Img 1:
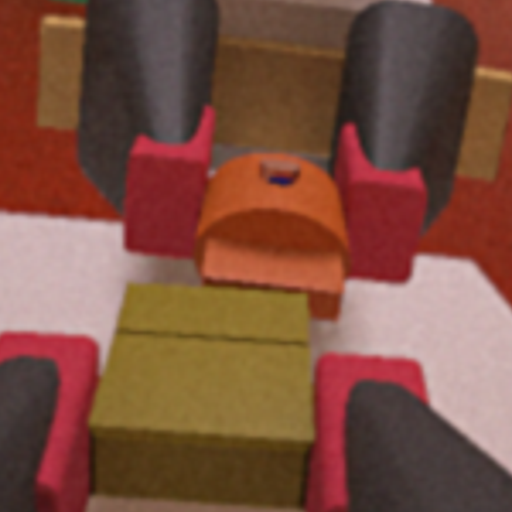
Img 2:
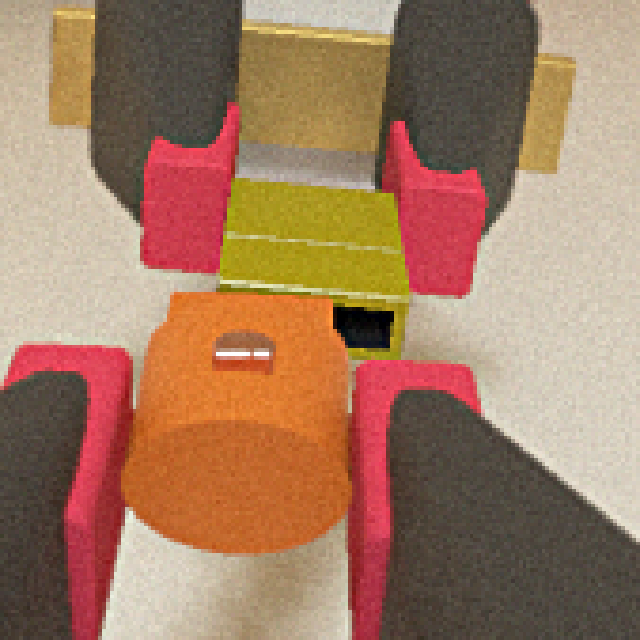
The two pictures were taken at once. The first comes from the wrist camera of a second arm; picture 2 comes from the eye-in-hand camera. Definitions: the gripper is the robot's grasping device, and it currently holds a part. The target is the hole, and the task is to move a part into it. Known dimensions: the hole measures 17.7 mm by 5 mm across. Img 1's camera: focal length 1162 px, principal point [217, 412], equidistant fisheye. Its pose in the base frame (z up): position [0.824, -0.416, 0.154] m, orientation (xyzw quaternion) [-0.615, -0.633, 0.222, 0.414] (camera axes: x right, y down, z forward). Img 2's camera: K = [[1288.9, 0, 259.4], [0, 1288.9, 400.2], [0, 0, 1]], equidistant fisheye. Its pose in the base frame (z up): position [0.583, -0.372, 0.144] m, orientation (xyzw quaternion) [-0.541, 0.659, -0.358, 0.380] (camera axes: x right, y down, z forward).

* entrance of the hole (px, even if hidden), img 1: [215, 317]
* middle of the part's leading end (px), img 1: [271, 299]
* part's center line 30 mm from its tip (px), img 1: [273, 206]
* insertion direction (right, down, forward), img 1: [-0.05, 0.52, -0.85]
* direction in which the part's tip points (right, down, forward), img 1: [-0.05, 0.52, -0.85]
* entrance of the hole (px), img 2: [310, 323]
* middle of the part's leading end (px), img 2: [251, 310]
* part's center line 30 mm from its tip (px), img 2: [237, 467]
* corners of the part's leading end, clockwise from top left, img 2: [176, 290], [328, 297], [326, 331], [176, 324]
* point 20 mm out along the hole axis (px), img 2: [310, 419]
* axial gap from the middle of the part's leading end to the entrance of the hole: 2.1 mm
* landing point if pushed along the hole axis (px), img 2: [252, 302]
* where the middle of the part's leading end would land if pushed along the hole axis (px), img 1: [271, 307]
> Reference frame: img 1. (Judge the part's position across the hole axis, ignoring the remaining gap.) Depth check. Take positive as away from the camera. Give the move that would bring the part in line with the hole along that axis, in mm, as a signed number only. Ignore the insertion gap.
+1.8
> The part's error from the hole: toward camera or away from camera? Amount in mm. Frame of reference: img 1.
Toward camera, 1.8 mm.
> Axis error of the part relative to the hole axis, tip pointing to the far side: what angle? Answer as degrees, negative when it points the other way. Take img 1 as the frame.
0
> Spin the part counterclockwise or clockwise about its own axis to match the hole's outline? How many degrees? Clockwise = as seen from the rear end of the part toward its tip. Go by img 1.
clockwise, 3 degrees
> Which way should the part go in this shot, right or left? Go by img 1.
It should go left.
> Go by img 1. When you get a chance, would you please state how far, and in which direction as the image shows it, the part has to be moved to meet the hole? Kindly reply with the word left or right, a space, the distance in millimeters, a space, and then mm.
left 6.4 mm
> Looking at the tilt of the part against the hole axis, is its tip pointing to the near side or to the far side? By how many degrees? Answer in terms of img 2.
0 degrees
